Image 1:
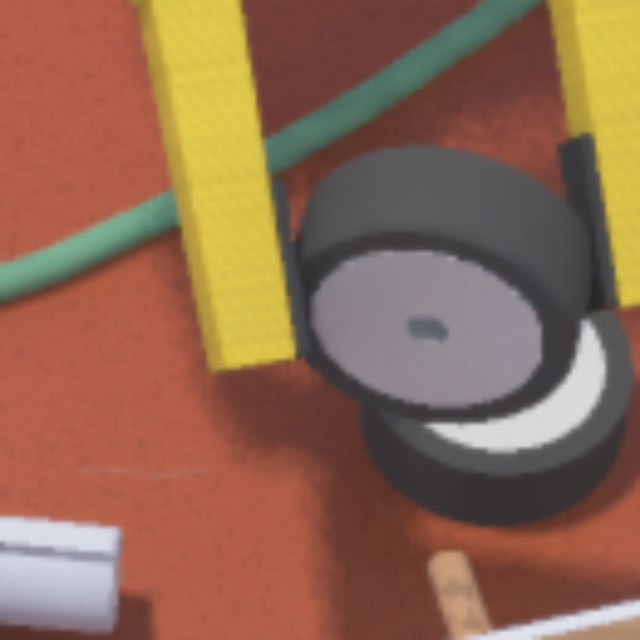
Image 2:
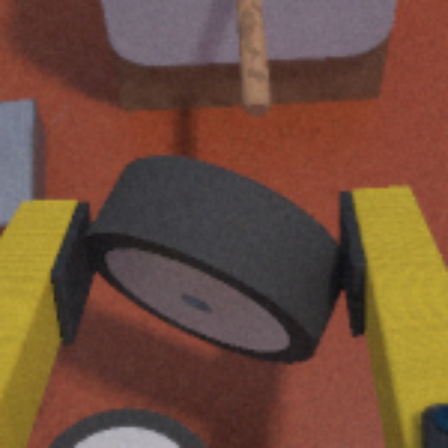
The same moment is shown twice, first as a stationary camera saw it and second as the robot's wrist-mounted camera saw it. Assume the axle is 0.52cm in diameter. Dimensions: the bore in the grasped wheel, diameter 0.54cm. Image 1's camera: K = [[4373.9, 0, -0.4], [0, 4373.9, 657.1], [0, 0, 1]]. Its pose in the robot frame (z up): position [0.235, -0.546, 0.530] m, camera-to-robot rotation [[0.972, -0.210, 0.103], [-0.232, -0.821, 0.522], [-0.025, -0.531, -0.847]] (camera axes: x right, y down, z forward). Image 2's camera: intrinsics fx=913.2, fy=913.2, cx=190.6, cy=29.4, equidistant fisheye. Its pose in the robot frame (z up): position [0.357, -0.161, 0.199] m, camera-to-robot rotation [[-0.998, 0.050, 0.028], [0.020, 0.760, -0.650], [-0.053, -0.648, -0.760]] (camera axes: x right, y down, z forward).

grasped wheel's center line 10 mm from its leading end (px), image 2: (207, 279)
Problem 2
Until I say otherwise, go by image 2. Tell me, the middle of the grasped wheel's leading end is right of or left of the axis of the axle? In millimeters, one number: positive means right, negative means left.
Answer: -5.1
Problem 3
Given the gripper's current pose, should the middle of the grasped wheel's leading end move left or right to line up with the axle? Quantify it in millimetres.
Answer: right, 5.1 mm
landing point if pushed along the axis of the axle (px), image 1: (491, 509)
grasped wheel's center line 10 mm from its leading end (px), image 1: (440, 273)
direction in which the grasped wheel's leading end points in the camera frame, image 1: [-0.24, 0.79, -0.56]
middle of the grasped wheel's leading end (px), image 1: (426, 330)
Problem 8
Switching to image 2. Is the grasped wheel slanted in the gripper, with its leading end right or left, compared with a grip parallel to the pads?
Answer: right
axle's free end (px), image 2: (257, 110)
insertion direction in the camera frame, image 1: [0.23, 0.82, -0.52]
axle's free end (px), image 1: (445, 559)
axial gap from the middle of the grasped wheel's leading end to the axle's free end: 28.8 mm
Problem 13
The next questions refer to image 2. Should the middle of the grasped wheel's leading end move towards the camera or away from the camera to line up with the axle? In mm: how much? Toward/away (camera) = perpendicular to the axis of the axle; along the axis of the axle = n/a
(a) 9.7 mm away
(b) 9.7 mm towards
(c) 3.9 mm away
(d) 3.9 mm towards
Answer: a
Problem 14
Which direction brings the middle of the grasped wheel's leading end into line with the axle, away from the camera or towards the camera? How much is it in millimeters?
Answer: away, 9.7 mm
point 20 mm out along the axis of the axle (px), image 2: (264, 205)
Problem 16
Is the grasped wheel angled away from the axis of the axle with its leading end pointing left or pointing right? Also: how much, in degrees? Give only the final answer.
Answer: right, 27°
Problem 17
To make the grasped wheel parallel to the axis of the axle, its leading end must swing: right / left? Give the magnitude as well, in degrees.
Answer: left, 27°
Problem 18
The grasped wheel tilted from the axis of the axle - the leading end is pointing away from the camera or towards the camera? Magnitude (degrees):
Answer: towards, 3°
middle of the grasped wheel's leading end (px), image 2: (234, 225)
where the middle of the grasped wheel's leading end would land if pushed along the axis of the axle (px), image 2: (226, 80)
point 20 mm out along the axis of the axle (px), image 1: (401, 435)
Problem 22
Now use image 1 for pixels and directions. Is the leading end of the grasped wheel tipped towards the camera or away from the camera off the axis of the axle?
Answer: towards
